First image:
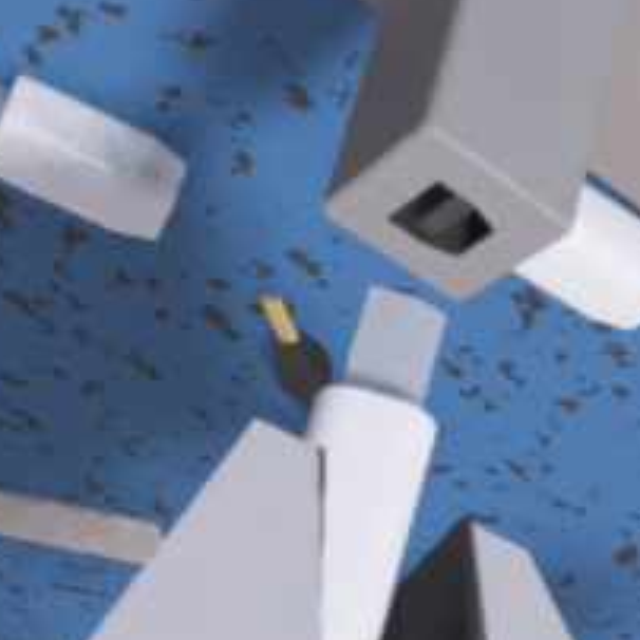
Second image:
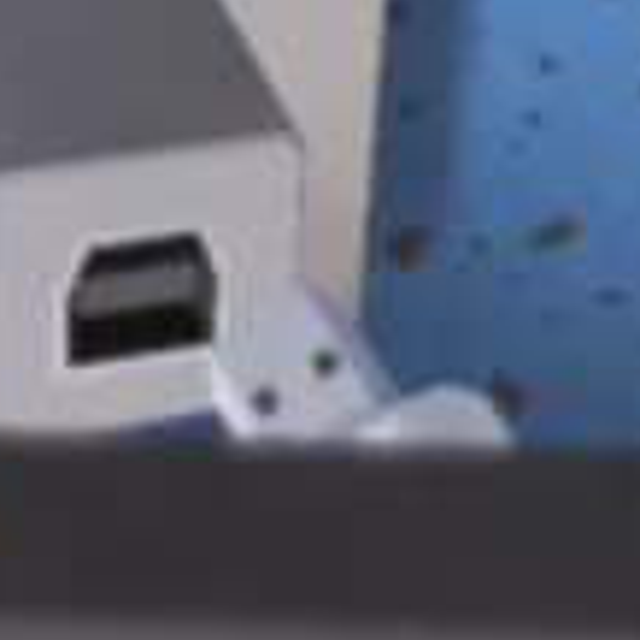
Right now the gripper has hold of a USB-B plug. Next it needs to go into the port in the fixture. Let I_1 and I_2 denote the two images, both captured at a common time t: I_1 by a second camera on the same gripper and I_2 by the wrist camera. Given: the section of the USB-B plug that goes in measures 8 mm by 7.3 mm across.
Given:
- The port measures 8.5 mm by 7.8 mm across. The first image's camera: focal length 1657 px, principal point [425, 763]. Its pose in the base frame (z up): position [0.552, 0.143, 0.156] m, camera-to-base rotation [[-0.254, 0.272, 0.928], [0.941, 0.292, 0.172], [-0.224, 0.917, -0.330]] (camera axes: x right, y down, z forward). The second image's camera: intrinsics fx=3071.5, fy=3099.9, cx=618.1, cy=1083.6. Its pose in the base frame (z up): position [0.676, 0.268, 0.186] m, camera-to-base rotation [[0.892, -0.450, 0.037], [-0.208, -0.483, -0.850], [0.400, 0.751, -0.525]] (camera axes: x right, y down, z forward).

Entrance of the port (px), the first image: [444, 222]
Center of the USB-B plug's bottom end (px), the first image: [404, 318]
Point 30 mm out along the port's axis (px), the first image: [366, 507]
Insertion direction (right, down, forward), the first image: [0.22, -0.92, 0.33]
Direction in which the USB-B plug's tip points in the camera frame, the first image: [0.24, -0.92, 0.30]
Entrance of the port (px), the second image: [141, 298]
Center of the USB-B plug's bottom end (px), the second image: [281, 356]
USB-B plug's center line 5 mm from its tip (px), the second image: [318, 418]
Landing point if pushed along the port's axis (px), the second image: [231, 264]
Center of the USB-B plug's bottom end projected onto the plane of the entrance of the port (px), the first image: [423, 250]
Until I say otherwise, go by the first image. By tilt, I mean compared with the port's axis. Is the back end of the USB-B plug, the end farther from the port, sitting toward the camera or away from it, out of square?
Away from it
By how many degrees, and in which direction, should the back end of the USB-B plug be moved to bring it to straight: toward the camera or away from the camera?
2°, toward the camera
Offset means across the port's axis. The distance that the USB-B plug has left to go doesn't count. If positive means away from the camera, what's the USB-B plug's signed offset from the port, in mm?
+4.9 mm
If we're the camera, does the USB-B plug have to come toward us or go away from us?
toward us
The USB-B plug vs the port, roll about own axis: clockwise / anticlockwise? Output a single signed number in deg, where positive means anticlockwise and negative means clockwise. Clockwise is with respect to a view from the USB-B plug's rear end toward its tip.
28
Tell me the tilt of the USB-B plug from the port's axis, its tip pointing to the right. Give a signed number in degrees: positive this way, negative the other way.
1
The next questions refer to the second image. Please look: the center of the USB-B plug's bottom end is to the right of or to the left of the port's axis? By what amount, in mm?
5.0 mm right
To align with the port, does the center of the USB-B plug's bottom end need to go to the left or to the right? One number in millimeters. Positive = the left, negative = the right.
5.0
